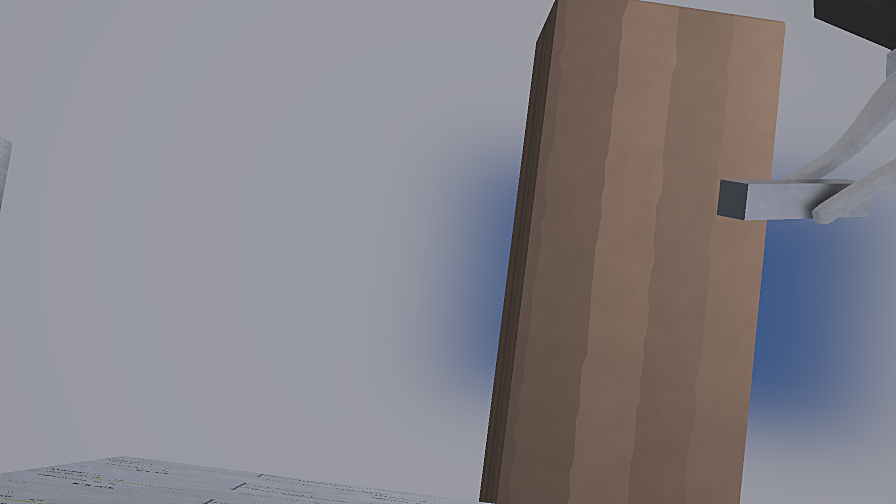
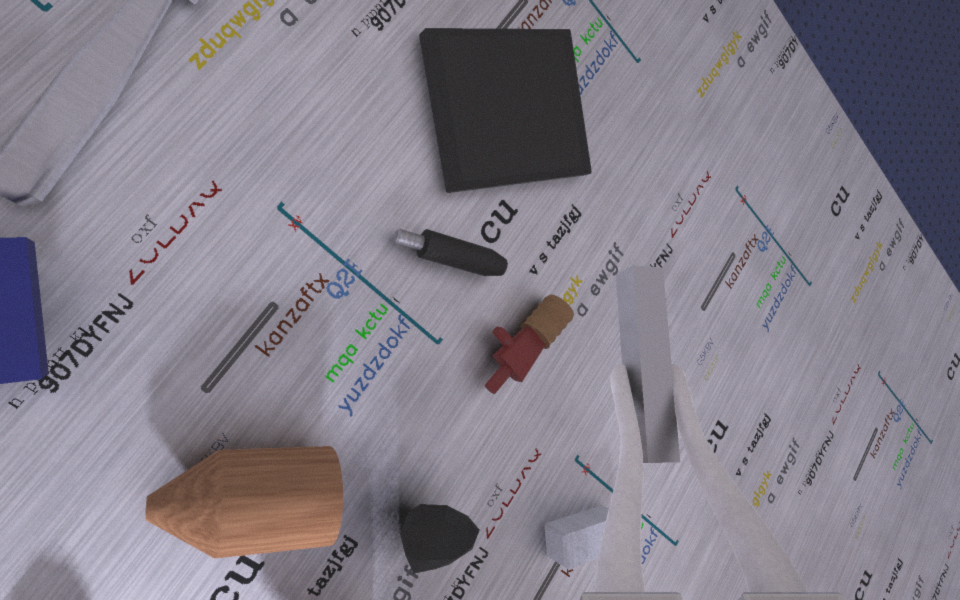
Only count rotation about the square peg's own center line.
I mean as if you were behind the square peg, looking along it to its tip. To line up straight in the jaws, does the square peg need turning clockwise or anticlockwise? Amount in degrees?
17° anticlockwise
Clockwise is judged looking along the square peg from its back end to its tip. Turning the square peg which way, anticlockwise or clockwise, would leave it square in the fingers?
Anticlockwise
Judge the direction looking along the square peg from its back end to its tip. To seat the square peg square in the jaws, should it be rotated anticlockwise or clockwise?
Anticlockwise
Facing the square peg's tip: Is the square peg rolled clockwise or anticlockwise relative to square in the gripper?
Anticlockwise
